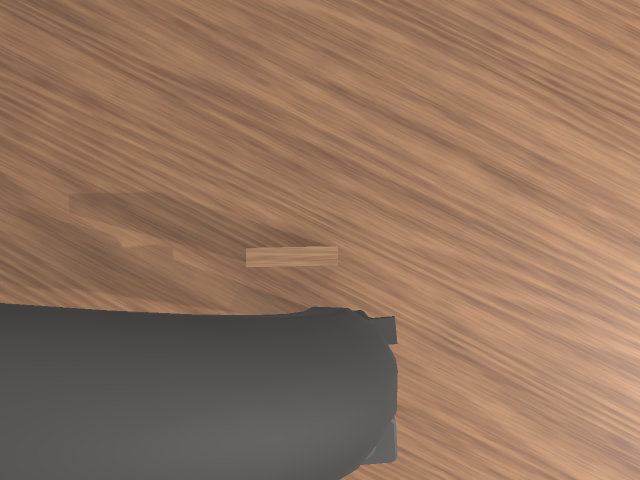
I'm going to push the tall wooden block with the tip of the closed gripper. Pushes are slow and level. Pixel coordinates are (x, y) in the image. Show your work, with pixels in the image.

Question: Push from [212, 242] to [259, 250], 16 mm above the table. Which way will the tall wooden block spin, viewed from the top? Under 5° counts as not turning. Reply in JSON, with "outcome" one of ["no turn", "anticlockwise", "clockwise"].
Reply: Center of mass: [294, 256]
The line of the push goes through the center of mass.
That leaves almost no lever to turn it.
Answer: {"outcome": "no turn"}
